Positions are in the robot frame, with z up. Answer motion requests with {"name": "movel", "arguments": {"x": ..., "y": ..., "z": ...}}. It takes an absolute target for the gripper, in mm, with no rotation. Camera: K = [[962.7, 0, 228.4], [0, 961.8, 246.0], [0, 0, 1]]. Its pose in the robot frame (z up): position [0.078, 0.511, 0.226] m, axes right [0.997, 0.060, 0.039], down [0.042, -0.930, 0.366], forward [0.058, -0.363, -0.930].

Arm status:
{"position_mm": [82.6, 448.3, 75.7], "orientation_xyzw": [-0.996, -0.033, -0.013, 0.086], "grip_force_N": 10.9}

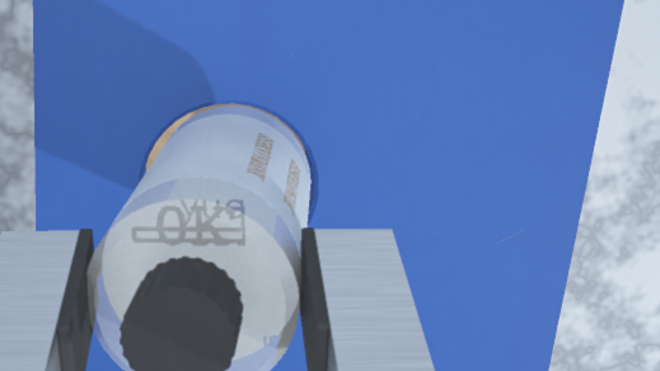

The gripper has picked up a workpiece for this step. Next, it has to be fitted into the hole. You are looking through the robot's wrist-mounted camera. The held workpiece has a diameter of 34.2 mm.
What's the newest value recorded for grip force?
10.9 N

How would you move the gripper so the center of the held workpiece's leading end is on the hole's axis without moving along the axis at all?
{"name": "movel", "arguments": {"x": 82.3, "y": 441.7, "z": 75.7}}
